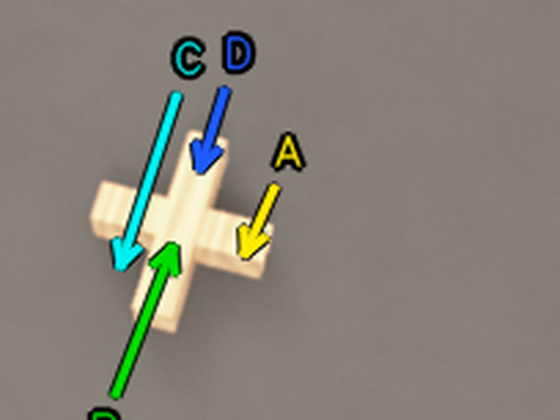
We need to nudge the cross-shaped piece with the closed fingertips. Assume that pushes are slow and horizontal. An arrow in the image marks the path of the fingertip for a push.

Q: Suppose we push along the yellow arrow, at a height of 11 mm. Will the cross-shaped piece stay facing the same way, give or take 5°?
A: No.
